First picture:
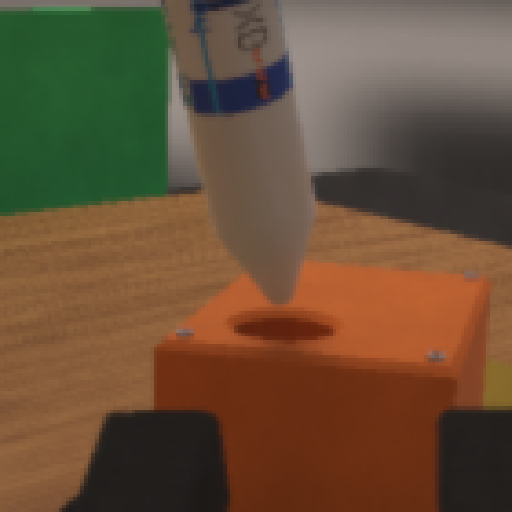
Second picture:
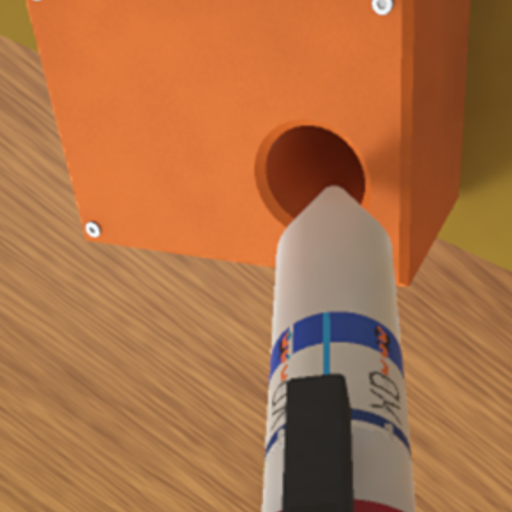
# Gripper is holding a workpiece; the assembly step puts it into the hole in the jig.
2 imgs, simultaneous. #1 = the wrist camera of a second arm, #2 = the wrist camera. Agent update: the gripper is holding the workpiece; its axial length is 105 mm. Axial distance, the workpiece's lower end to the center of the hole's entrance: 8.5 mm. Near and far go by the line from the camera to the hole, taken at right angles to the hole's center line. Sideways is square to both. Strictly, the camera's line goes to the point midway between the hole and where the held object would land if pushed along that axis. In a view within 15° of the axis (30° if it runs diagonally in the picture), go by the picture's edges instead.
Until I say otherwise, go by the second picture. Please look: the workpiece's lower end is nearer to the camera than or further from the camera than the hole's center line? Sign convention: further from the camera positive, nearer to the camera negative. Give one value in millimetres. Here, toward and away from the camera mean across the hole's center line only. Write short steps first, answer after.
The second picture: leading end at (333, 197), hole at (311, 181)
The first picture: leading end at (281, 298), hole at (284, 323)
Let g be the gap along the axis, d the offset away from the second picture's camera, and s the offset to the right in the second picture
s ≈ 6.0 mm
In the second picture it looks -0.7 mm out along the axis: 0.54 g + 0.84 d - 0.02 s = -0.7
In the first picture it looks 5.9 mm out along the axis: 0.96 g + 0.21 d - 0.17 s = 5.9
Solving: g = 8.6 mm, d = -6.2 mm
Answer: -6.2
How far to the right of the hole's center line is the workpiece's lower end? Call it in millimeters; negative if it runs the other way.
6.0
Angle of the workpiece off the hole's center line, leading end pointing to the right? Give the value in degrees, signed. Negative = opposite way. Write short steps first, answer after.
Leading end at (333, 197)
50 mm back along its center line: (336, 354)
If it were straight, that would be at (237, 320)
The difference has a component of 97.6 px to the right
At about 5.63 px/mm, that's 97.6 / 5.63 = 17.3 mm
Its back end leans asin(17.3 / 50) = 20° that way, so its leading end points to the left
Answer: -20
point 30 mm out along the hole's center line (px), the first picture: (288, 199)
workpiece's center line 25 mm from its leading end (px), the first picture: (261, 203)
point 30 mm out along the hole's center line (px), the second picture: (258, 244)
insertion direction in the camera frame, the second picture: [0.37, -0.63, 0.69]
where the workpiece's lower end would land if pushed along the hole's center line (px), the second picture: (346, 181)
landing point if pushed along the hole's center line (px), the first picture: (280, 333)
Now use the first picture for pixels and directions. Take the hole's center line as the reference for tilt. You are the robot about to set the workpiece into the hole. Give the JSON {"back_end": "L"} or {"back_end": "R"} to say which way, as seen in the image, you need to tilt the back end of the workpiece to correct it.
{"back_end": "R"}
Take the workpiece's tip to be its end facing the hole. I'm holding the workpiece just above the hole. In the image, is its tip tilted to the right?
Yes
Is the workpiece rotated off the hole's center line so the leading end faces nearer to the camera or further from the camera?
further
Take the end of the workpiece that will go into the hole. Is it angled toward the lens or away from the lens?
Away from the lens
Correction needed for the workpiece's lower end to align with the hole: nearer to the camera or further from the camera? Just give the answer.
further
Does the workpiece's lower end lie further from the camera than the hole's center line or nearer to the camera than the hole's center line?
nearer
